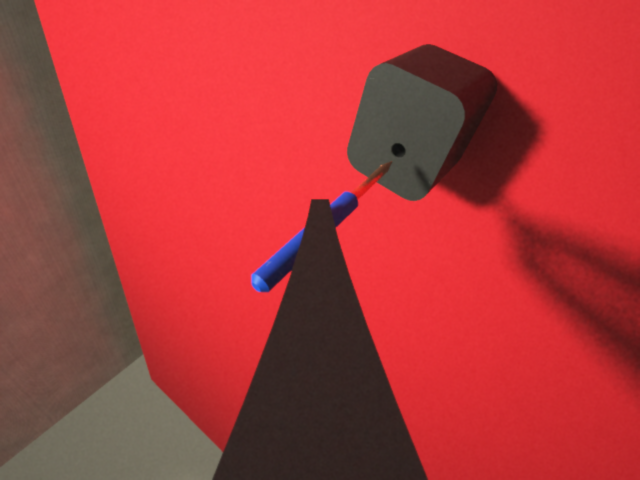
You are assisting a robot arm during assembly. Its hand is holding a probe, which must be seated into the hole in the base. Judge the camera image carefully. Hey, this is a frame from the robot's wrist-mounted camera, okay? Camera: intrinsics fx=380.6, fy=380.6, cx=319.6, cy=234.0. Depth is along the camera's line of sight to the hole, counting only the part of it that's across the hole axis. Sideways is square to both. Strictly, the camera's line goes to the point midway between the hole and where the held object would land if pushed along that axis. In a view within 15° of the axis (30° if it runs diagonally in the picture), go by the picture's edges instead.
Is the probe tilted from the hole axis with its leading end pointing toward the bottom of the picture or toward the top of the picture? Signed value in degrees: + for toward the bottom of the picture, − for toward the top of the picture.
-3
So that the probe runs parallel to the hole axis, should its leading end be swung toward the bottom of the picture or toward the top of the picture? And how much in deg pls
3° down
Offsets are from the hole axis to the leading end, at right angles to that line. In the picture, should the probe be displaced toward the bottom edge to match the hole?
No
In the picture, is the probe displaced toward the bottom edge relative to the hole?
Yes
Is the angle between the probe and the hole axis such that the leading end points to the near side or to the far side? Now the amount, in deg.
8° to the near side
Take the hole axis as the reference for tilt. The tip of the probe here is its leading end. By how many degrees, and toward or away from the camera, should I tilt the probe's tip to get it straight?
8 degrees, away from the camera.
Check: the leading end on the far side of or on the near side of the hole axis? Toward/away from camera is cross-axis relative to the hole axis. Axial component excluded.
Near side
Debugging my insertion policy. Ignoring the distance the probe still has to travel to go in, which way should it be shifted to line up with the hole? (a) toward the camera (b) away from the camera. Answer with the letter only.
b
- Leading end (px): (391, 161)
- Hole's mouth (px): (398, 150)
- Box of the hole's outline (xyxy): [391, 143, 405, 157]
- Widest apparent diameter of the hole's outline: 15 px
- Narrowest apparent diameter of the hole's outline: 13 px
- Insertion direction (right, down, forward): [0.59, -0.50, 0.63]
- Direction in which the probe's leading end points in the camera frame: [0.63, -0.59, 0.51]
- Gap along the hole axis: 11.1 mm
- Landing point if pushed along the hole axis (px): (403, 152)
